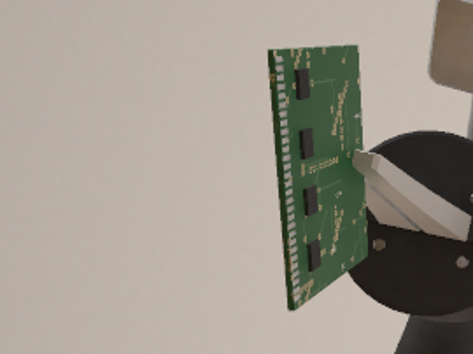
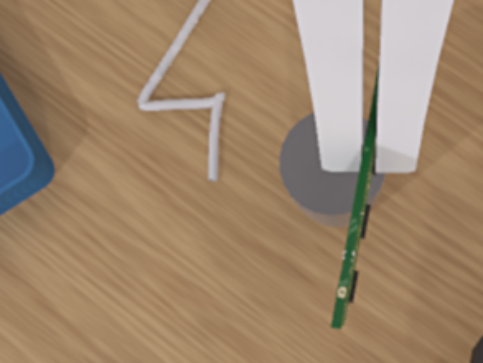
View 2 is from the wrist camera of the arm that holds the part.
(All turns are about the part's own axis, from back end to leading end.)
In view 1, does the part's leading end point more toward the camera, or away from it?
Toward
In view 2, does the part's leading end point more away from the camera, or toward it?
Away
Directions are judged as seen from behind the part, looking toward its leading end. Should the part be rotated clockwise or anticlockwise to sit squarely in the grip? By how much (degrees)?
Anticlockwise, 9 deg
